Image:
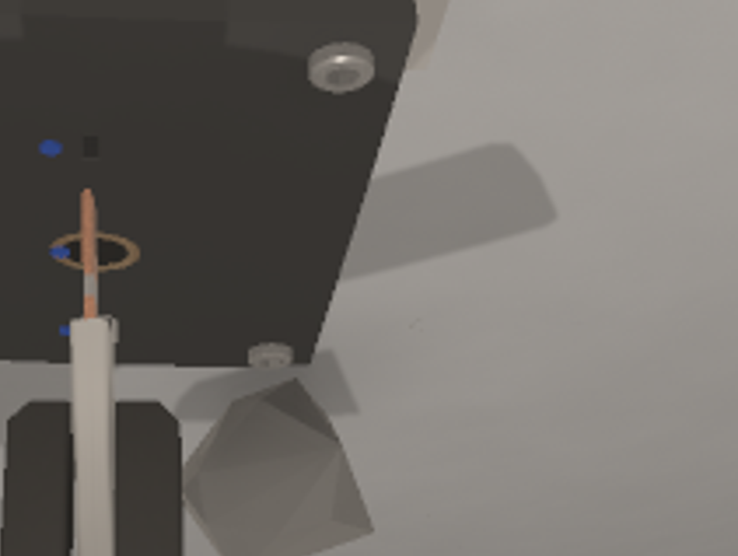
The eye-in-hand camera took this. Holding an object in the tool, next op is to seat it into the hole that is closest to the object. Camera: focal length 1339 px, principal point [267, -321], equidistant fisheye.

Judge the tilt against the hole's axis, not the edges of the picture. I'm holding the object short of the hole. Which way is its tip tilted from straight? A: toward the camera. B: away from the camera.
A
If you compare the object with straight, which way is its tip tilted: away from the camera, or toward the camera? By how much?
Toward the camera, 3 degrees
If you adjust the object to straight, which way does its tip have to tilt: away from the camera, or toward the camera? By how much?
Away from the camera, 3 degrees
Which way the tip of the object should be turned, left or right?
It should be turned to the right.
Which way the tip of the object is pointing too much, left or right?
It points too much to the left.
